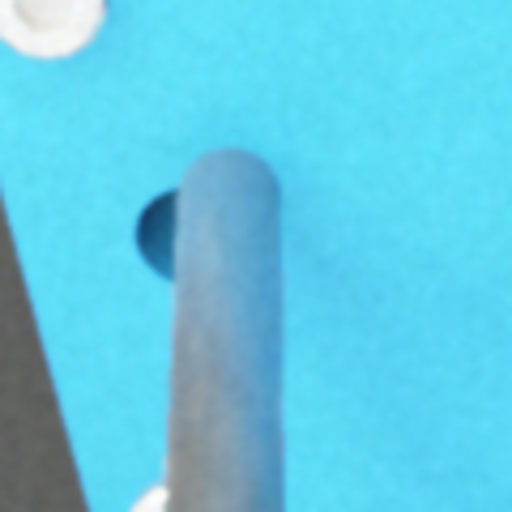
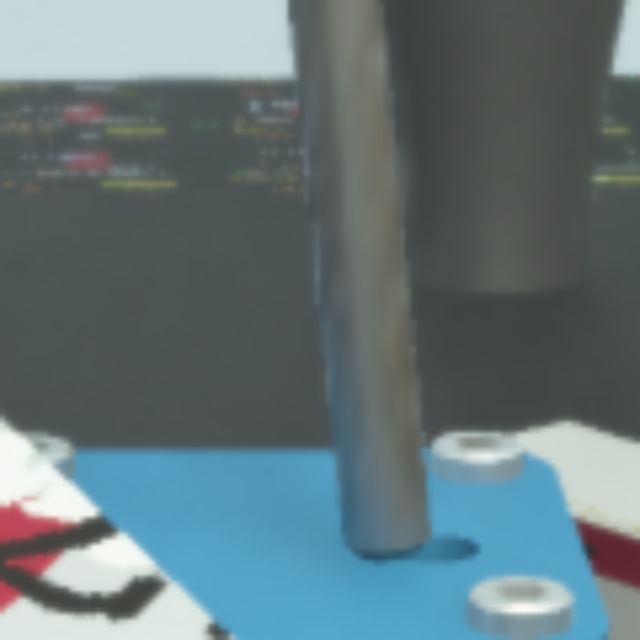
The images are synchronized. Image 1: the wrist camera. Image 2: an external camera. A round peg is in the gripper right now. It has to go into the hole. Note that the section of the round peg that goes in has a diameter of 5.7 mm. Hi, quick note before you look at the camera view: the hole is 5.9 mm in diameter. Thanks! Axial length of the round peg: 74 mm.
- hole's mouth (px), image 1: (186, 237)
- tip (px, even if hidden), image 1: (229, 188)
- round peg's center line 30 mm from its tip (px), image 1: (225, 453)
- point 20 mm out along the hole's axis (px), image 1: (139, 404)
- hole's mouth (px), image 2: (435, 548)
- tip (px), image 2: (389, 552)
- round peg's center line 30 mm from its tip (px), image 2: (341, 68)
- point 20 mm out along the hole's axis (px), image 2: (438, 236)
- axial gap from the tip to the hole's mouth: 0.6 mm
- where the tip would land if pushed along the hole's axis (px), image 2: (389, 561)
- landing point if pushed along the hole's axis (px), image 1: (231, 184)
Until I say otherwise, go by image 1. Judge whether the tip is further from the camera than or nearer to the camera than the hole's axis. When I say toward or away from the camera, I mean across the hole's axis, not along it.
nearer
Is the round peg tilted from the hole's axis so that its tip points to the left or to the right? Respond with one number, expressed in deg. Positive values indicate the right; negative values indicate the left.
-6
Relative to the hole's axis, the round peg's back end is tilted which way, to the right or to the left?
right
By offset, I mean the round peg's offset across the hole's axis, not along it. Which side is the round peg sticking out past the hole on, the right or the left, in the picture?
right
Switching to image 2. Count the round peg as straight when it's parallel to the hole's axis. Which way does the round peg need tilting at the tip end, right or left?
Left
